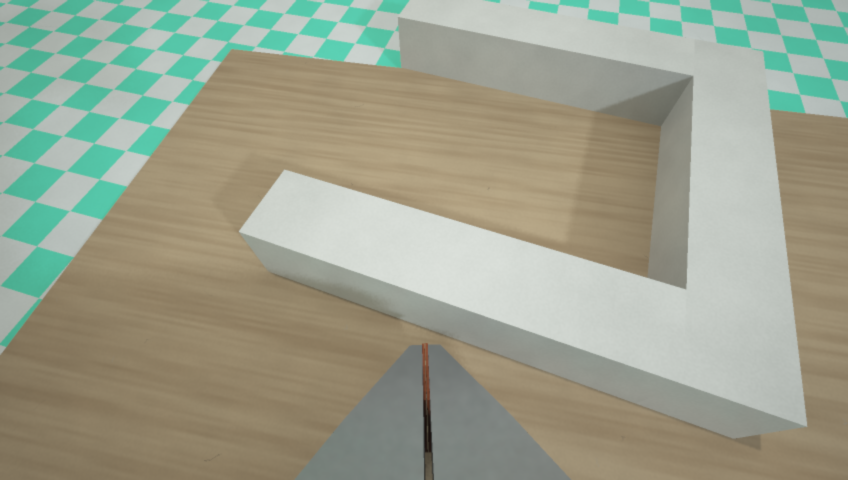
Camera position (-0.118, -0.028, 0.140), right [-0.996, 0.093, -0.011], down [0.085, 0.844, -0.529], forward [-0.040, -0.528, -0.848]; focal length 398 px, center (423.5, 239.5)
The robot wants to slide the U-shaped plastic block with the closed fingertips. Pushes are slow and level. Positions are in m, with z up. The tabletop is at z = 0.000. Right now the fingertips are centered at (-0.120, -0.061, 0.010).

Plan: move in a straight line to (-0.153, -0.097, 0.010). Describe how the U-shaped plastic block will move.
It slides along with almost no turn.

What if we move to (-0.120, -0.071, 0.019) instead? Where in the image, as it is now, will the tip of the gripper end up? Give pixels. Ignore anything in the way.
(422, 325)

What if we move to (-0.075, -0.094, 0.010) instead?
(290, 284)
